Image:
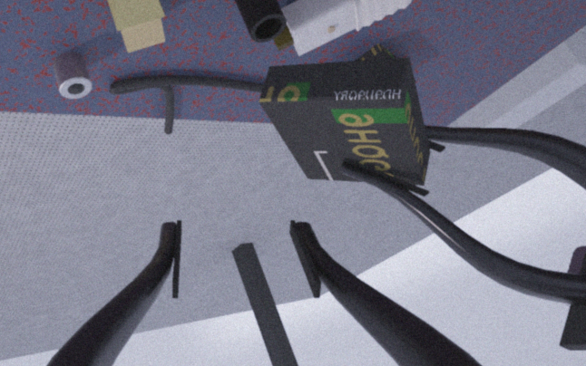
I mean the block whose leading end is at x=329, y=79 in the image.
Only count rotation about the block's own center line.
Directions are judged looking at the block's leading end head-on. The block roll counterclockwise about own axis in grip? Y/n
Yes

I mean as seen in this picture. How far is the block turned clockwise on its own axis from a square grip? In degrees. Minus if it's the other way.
-9

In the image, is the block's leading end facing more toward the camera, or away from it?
Toward

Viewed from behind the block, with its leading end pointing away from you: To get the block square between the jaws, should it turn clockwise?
No
